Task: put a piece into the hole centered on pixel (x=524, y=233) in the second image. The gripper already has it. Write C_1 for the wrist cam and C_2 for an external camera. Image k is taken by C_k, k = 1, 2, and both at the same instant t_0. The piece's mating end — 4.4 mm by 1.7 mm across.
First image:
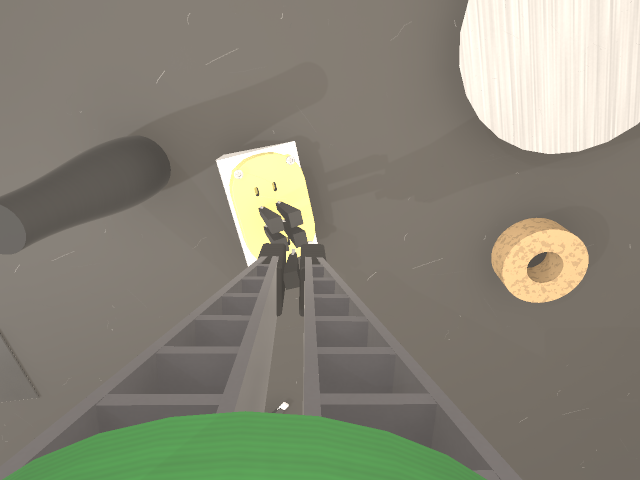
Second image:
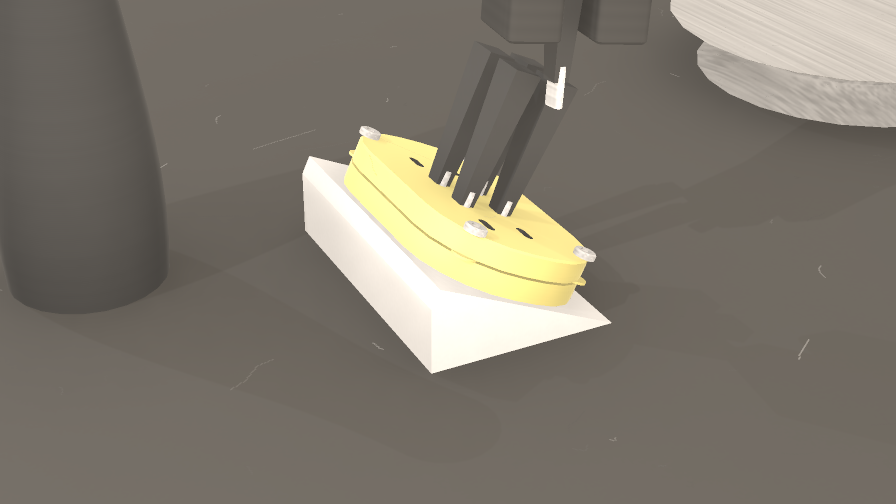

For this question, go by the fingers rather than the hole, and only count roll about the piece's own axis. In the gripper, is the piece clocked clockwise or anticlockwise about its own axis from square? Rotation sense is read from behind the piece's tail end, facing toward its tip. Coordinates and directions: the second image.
Anticlockwise
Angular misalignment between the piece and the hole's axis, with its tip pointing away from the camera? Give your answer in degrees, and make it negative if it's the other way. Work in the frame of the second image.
7
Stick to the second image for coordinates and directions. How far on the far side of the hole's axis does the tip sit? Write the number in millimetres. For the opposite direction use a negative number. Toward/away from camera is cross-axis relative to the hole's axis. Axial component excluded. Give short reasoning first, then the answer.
The second image: tip at (553, 106), hole at (524, 233)
The first image: tip at (294, 253), hole at (288, 241)
Let g be the gap along the axis, d the offset away from the second image's camera, and s the offset to the right in the second image
s ≈ -4.7 mm
In the second image it looks 23.4 mm out along the axis: 0.97 g + 0.24 d = 23.4
In the first image it looks -1.8 mm across the axis (right is positive): 0.91 d + 0.41 s = -1.8
Solving: g = 24.1 mm, d = 0.1 mm
Final answer: 0.1
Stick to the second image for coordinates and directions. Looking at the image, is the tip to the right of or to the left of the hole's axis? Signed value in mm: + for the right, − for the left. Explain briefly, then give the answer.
Tip at (553, 106), hole at (524, 233)
Gap along the axis ≈ 24.1 mm
Pushed straight in, it lands at (501, 223)
Its miss has a component of 25.0 px to the left
Scale that way ≈ 5.33 px/mm
Offset = 25.0 / 5.33 = 4.7 mm
Final answer: -4.7
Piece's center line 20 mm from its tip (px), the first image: (292, 268)
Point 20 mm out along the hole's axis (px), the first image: (300, 253)
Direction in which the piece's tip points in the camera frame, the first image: [-0.05, -0.27, 0.96]
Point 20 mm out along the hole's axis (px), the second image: (567, 137)
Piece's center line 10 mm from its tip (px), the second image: (558, 52)
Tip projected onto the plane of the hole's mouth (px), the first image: (280, 238)
